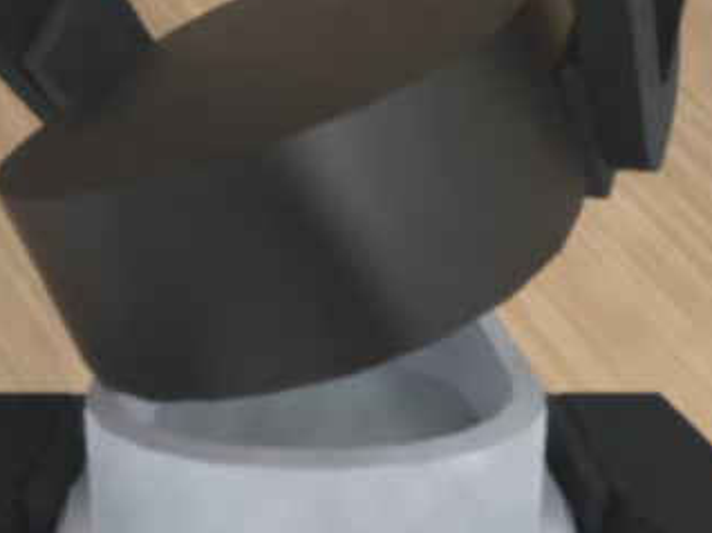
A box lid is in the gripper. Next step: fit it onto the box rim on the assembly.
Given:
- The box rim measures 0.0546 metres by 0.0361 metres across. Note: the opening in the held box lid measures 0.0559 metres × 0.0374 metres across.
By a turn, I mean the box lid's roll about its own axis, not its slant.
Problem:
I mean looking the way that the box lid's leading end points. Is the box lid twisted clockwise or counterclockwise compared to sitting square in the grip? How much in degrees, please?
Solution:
counterclockwise, 10°

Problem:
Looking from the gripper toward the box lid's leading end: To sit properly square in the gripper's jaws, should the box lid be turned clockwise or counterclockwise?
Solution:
clockwise

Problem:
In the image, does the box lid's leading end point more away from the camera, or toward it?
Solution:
away

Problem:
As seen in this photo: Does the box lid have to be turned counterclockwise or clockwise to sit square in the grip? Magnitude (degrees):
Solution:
clockwise, 10°

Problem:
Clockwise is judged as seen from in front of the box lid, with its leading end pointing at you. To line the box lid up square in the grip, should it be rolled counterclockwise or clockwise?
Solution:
counterclockwise
